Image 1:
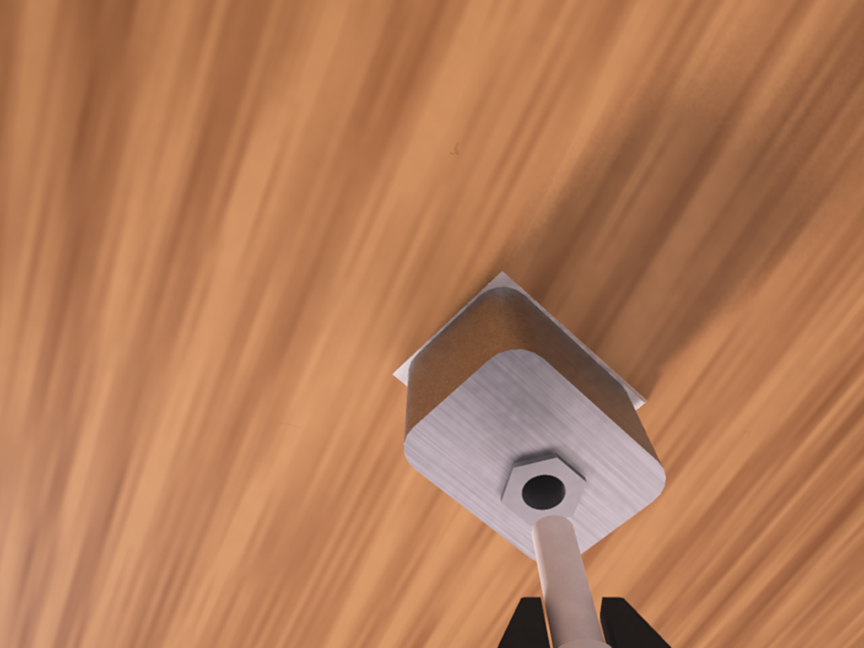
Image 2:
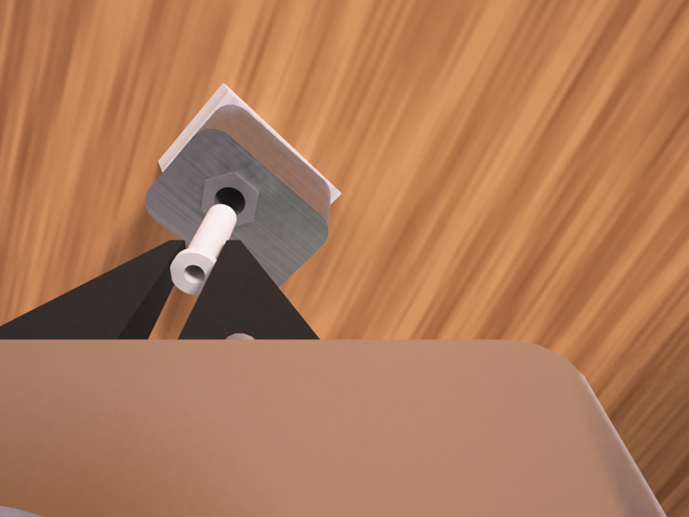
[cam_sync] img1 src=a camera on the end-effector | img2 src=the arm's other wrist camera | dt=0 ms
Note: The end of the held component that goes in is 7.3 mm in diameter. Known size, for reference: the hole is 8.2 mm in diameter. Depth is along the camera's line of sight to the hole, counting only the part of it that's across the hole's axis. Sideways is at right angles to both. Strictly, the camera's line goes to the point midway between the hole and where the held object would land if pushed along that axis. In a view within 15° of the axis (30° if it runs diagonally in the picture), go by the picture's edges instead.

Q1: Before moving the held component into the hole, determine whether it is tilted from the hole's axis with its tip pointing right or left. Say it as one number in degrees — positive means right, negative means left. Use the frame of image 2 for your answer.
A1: 0

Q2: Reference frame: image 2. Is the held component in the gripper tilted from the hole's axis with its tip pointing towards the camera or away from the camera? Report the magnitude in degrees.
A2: 0 degrees
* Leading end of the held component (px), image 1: [552, 531]
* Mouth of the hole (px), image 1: [543, 492]
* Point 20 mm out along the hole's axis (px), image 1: [561, 572]
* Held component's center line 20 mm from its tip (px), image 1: [574, 625]
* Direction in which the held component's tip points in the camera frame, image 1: [0.00, -0.43, 0.90]
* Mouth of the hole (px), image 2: [229, 201]
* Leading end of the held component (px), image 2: [221, 217]
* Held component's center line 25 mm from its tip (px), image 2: [198, 265]
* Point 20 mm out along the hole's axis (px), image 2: [214, 233]
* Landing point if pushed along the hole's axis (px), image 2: [229, 202]
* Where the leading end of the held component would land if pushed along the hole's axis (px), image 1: [544, 492]
